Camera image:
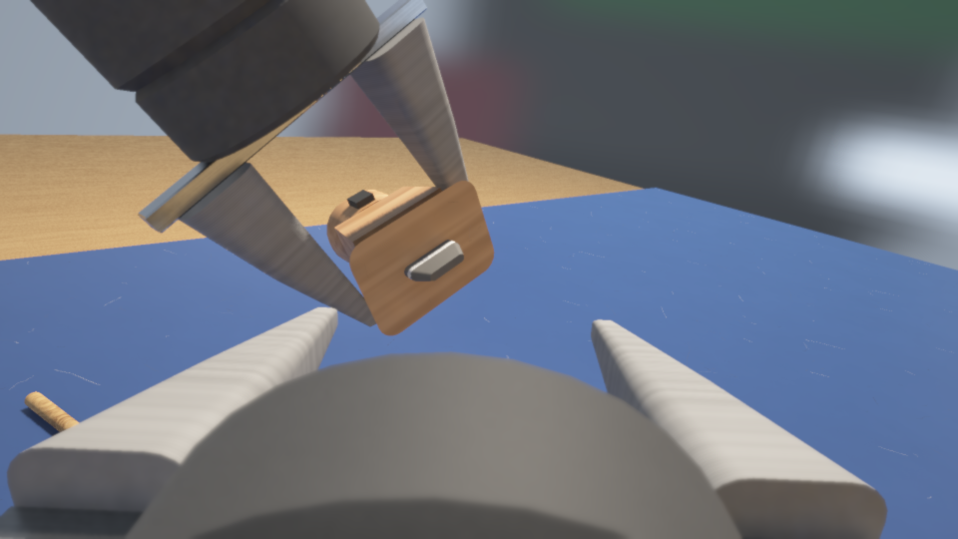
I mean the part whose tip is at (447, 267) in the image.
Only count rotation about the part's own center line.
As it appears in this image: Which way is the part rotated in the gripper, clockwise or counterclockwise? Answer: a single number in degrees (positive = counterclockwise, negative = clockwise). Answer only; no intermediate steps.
-12
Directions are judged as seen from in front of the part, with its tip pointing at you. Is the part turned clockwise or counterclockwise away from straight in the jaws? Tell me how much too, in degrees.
Clockwise, 12°
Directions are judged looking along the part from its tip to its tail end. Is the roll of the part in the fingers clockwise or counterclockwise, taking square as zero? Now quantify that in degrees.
Clockwise, 12°
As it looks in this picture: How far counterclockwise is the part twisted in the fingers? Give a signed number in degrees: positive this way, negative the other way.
-12
